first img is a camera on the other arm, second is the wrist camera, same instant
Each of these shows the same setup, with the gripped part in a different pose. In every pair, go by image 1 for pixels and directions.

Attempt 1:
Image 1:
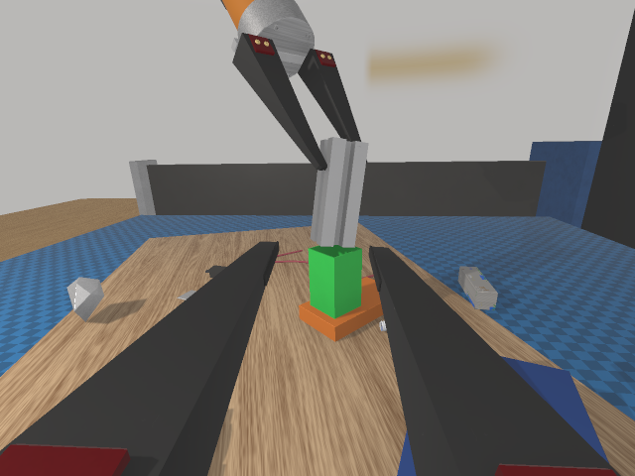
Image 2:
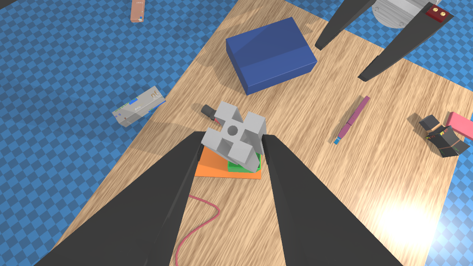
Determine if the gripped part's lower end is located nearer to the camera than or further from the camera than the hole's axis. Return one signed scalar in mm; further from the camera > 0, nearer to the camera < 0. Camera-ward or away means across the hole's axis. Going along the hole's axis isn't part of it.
-0.5
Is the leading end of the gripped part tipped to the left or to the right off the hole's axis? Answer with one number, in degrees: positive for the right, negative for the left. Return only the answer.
-7
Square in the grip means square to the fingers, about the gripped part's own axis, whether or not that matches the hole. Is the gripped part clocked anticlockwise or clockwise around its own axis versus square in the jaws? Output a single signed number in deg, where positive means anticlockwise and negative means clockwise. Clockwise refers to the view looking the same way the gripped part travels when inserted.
-23
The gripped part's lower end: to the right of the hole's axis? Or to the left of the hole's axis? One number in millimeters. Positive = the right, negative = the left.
-3.0

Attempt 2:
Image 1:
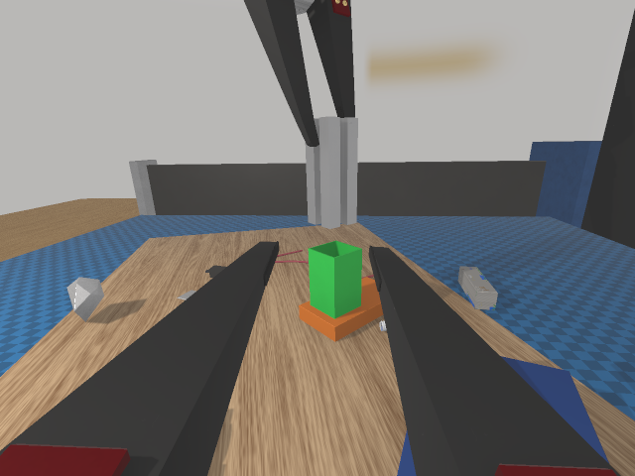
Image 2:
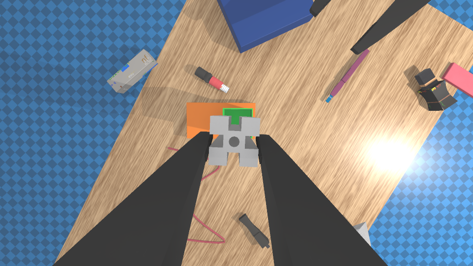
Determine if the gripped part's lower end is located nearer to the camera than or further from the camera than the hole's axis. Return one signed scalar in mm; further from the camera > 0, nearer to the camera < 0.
7.2
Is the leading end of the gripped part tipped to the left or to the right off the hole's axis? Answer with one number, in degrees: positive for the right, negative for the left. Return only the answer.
0
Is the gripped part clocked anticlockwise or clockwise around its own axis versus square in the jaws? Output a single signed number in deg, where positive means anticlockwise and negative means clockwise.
0
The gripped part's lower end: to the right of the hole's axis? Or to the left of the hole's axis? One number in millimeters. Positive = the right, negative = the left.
-2.3

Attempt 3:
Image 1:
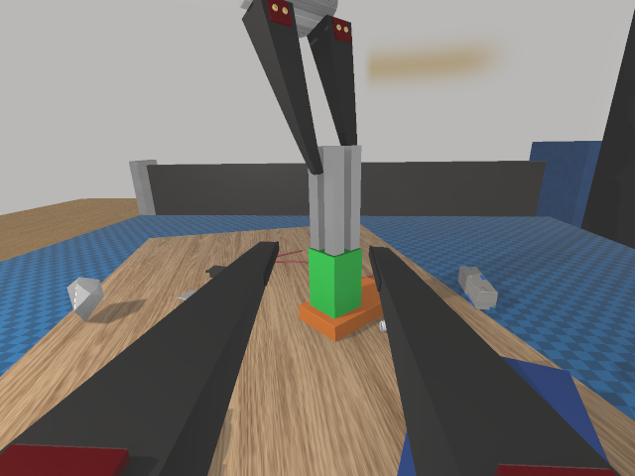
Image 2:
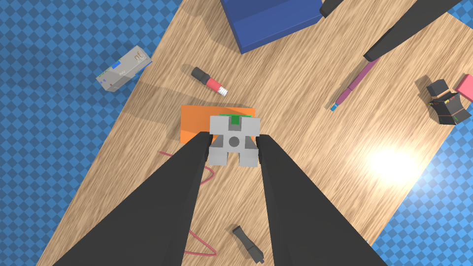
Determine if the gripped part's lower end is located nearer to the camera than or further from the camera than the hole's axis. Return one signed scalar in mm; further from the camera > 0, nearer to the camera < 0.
0.0
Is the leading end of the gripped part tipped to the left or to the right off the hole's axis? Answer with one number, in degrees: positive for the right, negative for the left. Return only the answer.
0
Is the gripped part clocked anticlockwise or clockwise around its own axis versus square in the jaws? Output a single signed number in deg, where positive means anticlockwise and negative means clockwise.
0
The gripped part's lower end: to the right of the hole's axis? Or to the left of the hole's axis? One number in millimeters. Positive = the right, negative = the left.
0.0
